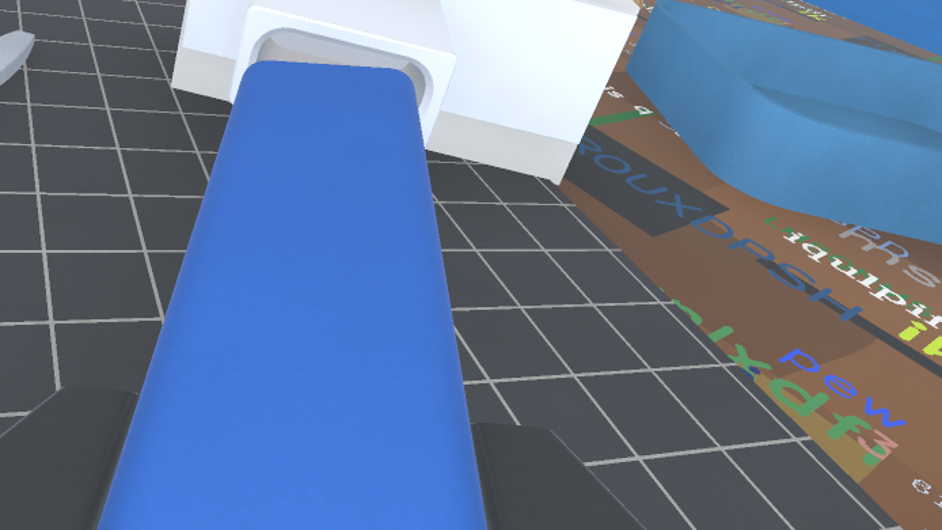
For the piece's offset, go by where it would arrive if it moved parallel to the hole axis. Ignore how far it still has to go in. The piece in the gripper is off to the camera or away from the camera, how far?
To the camera, 0.7 mm.
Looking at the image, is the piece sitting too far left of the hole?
Yes
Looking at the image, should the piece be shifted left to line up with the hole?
No
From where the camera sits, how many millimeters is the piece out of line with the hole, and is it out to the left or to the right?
2.4 mm, to the left
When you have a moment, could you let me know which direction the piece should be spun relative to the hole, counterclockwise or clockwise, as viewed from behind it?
Clockwise
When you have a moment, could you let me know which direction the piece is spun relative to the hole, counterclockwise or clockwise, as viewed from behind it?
Counterclockwise
